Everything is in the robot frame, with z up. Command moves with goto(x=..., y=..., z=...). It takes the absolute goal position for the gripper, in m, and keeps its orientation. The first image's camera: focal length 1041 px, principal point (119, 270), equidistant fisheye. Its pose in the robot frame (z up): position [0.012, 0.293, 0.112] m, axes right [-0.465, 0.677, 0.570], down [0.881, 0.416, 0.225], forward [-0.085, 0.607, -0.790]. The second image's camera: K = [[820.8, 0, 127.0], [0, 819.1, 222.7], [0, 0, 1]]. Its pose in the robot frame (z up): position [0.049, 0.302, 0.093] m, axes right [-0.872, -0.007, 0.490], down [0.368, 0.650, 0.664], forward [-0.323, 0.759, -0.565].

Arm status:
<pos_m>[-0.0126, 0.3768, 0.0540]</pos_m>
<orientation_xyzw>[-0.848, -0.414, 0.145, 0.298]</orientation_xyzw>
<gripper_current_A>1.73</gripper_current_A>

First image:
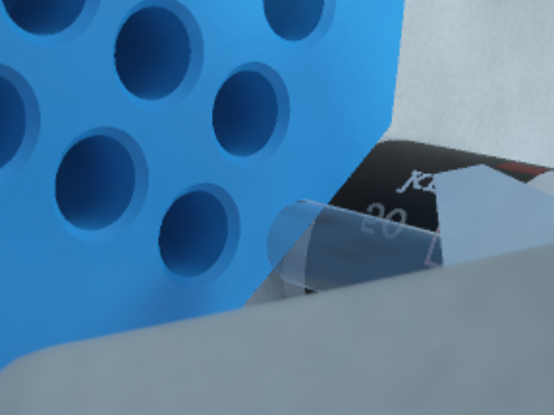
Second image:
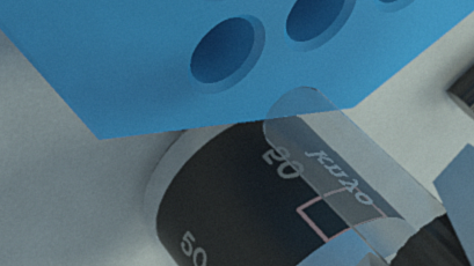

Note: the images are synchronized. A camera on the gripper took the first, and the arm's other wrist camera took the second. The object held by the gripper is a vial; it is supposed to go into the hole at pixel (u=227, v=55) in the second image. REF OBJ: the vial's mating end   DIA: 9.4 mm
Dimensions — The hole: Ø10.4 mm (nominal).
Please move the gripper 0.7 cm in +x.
goto(x=-0.0056, y=0.3768, z=0.0540)

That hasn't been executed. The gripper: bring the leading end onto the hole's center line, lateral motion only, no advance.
goto(x=-0.0087, y=0.3726, z=0.0540)

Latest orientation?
[-0.848, -0.414, 0.145, 0.298]
